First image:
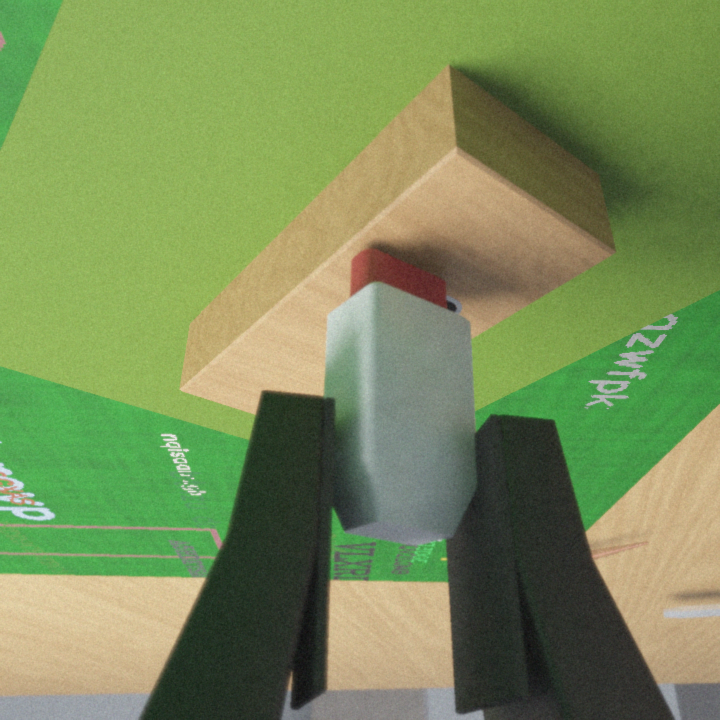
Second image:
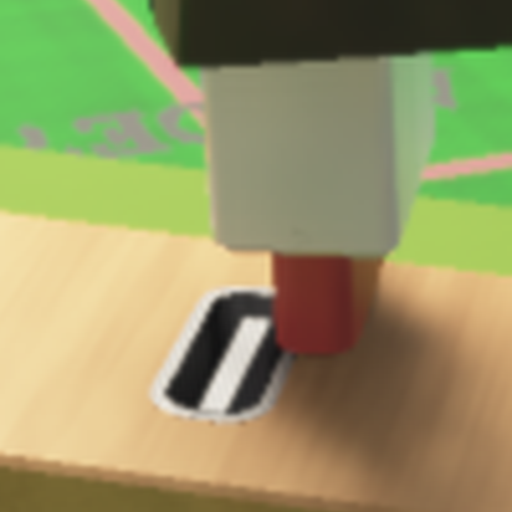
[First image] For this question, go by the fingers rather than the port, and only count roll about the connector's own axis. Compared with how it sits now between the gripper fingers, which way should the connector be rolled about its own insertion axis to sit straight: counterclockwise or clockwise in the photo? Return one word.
counterclockwise
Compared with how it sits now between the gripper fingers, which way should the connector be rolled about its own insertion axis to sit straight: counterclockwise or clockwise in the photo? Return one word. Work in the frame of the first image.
counterclockwise
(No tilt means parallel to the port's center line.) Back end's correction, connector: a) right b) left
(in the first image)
a
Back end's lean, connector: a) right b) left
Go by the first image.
b
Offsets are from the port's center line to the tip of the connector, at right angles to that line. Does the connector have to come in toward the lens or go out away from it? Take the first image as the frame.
out
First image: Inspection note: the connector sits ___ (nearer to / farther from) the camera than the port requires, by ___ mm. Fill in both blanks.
Nearer to, 7 mm
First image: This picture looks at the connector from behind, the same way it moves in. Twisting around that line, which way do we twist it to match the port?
Clockwise.
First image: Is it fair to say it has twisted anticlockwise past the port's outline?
Yes
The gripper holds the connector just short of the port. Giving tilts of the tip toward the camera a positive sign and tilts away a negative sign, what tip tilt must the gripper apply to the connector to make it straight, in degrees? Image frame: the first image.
-5°
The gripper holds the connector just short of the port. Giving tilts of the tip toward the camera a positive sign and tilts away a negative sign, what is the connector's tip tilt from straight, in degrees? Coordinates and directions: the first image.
+5°
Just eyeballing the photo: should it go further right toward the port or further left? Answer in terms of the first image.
It should go further right.
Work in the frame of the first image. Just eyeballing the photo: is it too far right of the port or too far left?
It's too far left.
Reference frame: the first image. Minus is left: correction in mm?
2 mm
